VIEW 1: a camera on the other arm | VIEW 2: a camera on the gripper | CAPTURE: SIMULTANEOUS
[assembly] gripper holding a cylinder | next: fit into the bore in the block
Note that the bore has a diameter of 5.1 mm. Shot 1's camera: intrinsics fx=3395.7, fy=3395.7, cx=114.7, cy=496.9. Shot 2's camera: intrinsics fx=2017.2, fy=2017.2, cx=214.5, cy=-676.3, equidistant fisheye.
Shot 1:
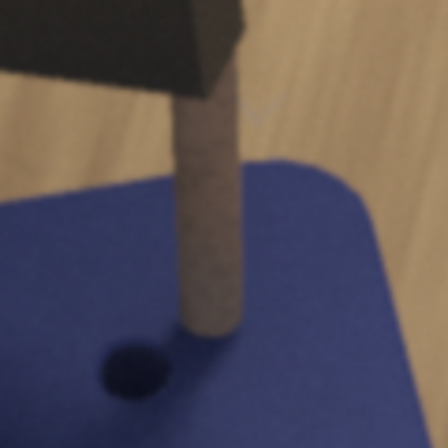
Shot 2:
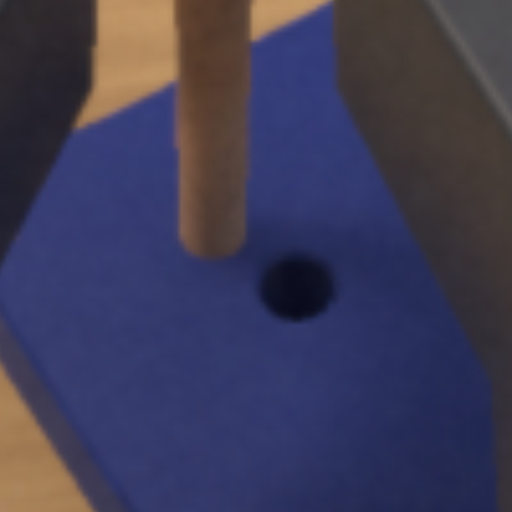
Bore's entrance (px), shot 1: (133, 369)
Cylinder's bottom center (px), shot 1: (211, 311)
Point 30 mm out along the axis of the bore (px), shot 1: (99, 73)
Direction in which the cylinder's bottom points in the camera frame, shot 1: [0.04, 0.59, 0.81]
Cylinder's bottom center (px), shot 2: (212, 232)
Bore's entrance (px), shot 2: (296, 286)
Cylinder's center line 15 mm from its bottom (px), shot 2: (213, 117)
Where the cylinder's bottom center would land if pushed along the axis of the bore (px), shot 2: (212, 240)
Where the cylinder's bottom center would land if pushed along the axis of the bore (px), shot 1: (212, 323)
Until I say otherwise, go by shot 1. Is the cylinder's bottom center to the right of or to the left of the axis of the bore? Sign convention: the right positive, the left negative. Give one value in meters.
0.0059
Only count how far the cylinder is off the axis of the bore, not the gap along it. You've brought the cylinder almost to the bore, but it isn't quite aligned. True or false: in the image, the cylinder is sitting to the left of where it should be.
False
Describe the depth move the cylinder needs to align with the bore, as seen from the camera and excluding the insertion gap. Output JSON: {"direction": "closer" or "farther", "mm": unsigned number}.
{"direction": "closer", "mm": 3.4}
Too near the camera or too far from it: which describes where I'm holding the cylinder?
Too far from it.
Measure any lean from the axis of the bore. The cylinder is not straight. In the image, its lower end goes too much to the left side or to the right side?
left
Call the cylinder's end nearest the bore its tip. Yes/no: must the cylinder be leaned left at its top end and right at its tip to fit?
yes
